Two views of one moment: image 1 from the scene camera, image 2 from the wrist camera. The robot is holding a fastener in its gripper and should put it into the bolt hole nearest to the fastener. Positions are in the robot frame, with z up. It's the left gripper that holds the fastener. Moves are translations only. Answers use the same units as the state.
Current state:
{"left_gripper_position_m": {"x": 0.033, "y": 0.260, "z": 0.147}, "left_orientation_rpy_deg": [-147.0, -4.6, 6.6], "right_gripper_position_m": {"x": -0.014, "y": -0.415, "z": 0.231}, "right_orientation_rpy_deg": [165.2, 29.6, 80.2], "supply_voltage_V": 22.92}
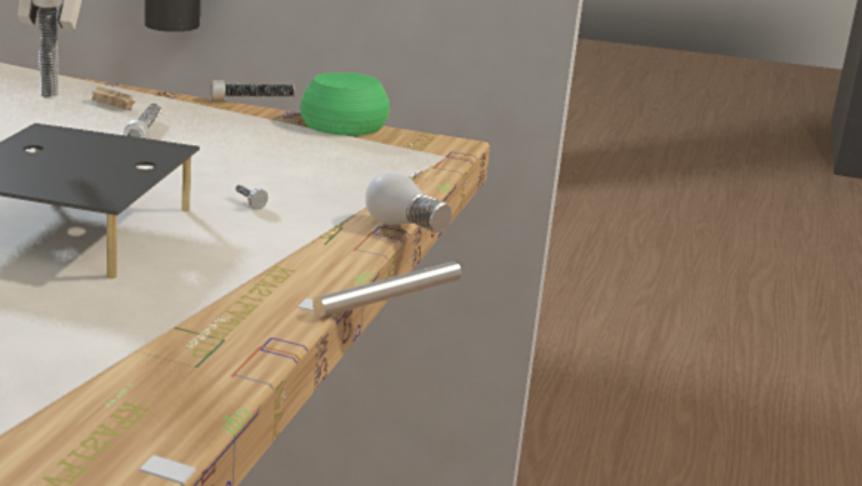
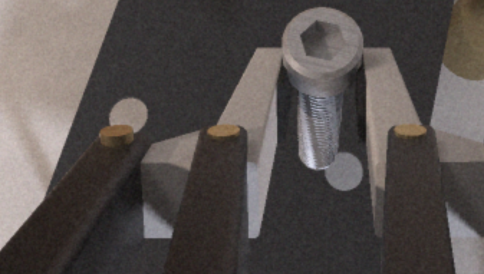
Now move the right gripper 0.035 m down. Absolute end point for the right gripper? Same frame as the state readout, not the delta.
{"x": -0.014, "y": -0.415, "z": 0.196}
